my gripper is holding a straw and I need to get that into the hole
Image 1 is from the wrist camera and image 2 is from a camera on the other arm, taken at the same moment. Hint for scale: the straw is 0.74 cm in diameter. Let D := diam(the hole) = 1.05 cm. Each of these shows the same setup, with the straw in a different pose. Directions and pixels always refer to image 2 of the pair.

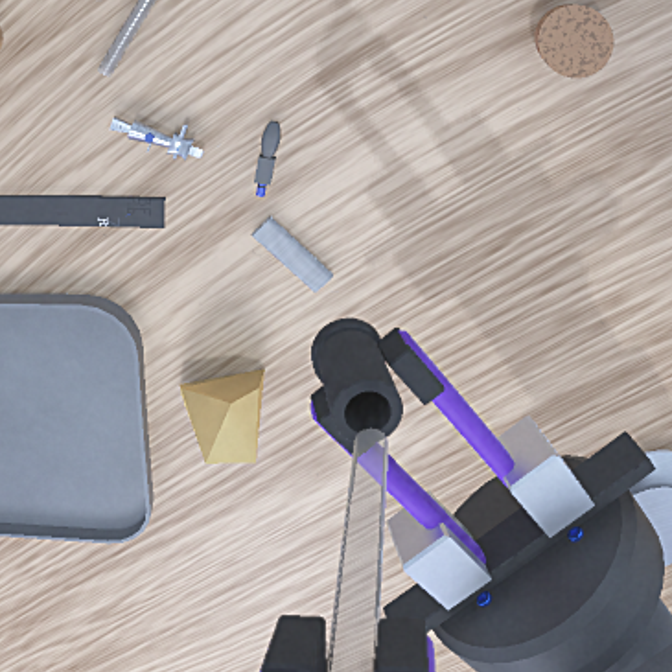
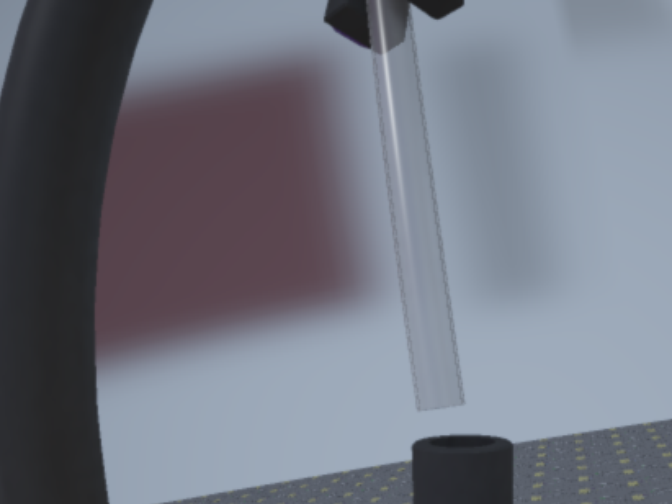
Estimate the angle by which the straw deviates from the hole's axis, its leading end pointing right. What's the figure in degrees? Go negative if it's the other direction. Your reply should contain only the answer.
8
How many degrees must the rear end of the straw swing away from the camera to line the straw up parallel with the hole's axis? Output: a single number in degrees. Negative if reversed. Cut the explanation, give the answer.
-8

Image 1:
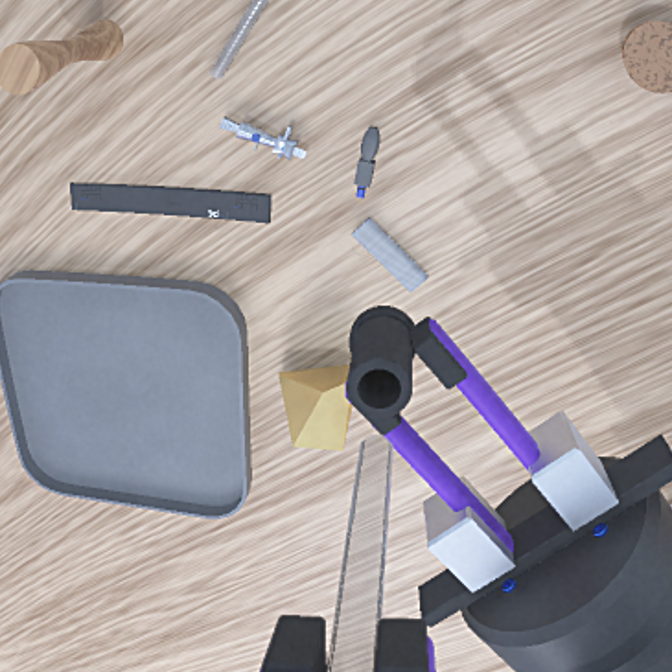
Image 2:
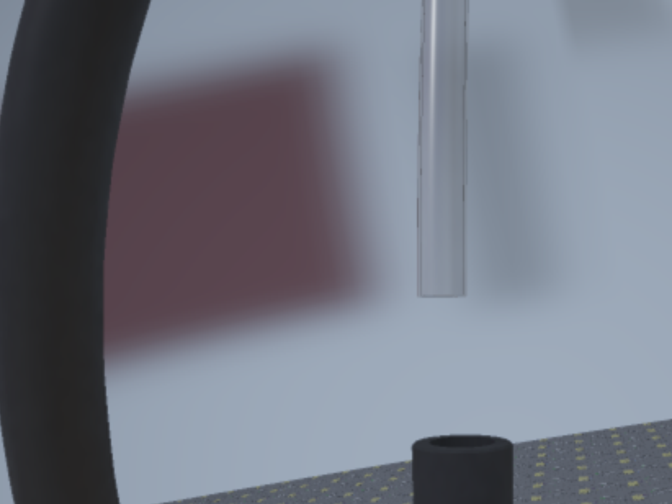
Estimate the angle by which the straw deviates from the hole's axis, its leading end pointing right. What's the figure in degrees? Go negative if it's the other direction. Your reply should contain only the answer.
0
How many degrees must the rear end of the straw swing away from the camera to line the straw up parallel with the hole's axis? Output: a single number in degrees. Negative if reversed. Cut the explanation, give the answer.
-1
